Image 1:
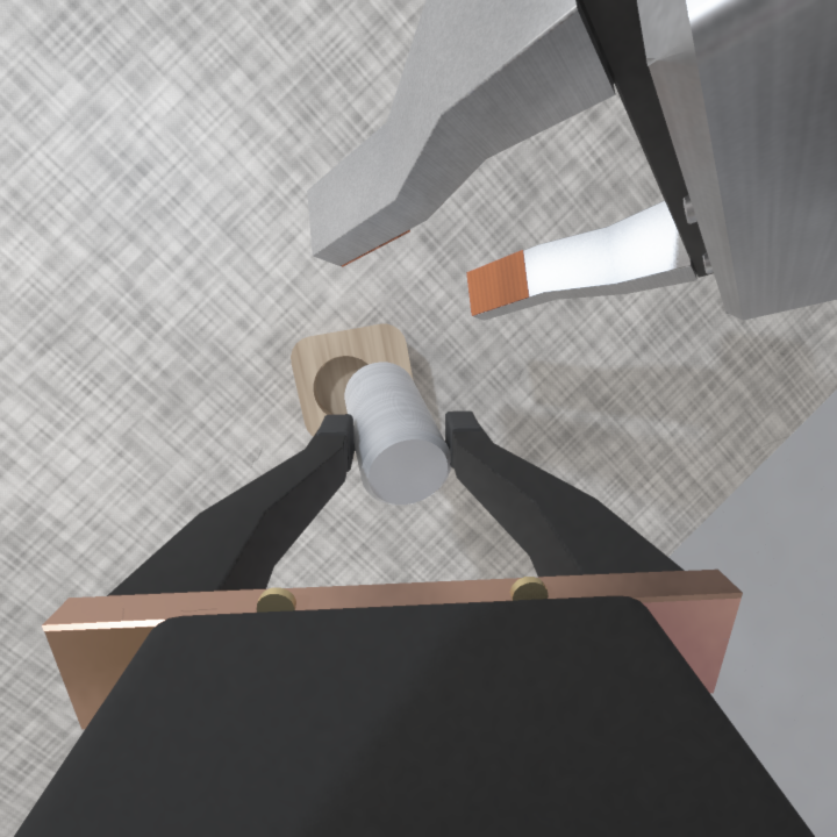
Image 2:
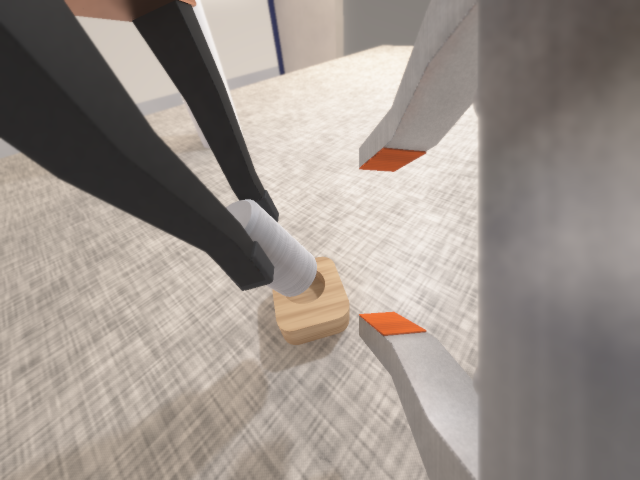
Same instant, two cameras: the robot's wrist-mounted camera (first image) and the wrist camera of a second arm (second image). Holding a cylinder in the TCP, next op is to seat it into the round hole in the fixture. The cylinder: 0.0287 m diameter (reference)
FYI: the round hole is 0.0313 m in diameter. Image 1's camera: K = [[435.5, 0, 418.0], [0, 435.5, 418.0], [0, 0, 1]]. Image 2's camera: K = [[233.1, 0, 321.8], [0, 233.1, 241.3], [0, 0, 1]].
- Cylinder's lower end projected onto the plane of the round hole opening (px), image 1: (377, 388)
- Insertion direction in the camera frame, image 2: [0.07, 0.70, 0.71]
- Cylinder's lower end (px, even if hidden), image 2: (297, 274)
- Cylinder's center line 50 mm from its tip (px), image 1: (405, 465)
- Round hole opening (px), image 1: (346, 388)
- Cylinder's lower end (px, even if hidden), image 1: (379, 392)
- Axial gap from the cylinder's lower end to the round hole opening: 32.7 mm
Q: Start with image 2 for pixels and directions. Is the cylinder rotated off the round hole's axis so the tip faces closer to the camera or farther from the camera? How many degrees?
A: Farther, 4°
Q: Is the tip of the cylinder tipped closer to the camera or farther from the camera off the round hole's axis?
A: Farther
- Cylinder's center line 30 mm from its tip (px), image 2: (265, 250)
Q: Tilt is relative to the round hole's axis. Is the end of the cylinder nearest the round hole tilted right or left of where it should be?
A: right
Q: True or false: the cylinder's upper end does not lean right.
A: true
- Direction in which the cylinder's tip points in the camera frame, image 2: [0.46, 0.50, 0.74]
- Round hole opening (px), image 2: (304, 284)
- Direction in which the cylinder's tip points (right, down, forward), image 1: [-0.24, -0.50, 0.83]
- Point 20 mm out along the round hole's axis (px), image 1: (344, 391)
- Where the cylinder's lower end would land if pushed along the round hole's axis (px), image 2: (304, 302)
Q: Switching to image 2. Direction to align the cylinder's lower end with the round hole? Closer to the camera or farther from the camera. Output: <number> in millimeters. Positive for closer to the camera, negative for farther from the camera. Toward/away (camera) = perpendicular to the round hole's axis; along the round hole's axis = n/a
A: -14.4
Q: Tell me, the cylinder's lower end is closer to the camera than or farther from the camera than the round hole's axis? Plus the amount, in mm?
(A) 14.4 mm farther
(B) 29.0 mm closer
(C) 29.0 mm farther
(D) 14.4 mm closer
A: D
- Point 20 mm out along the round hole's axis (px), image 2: (300, 268)
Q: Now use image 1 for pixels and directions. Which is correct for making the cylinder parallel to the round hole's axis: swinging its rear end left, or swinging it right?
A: Left
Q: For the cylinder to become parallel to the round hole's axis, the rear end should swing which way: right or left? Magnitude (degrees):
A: Left, 7°
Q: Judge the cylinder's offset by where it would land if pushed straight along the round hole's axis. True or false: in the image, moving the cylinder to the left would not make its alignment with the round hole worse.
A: True
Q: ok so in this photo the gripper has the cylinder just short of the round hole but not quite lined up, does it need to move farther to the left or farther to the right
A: farther to the left
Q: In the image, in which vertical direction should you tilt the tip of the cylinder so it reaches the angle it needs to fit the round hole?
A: Down
